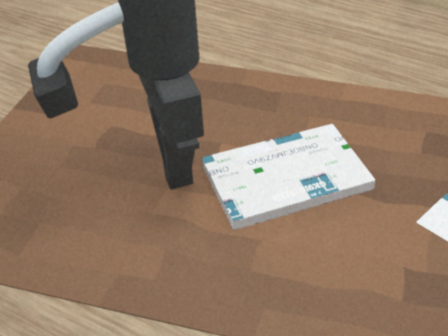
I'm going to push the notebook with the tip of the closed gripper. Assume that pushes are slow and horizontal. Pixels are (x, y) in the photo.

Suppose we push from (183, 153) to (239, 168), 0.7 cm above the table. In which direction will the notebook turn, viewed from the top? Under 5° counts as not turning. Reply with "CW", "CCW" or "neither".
CCW
